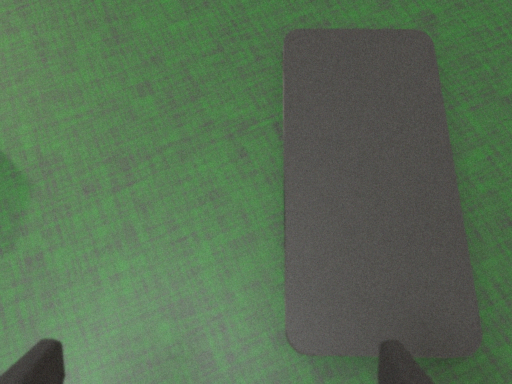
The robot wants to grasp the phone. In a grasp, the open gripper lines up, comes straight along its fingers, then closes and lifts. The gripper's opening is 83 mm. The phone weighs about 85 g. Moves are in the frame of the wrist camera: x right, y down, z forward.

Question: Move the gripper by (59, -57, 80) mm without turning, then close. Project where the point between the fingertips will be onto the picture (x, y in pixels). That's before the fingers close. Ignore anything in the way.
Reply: (369, 164)

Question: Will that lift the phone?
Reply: Yes
